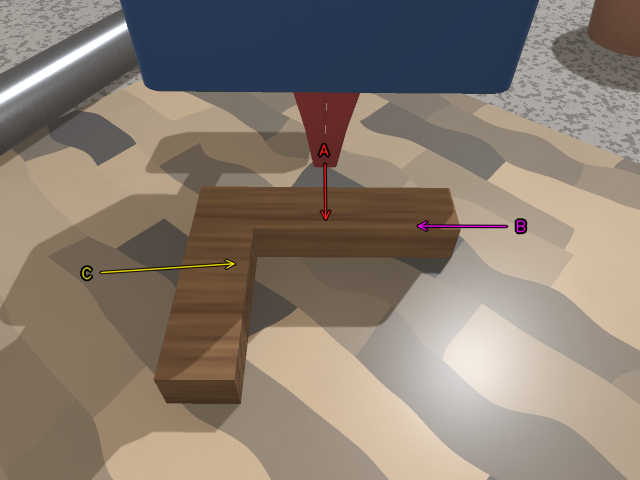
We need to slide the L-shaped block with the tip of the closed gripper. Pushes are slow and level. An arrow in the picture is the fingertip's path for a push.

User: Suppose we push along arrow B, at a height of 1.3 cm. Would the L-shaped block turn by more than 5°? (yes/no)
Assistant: no
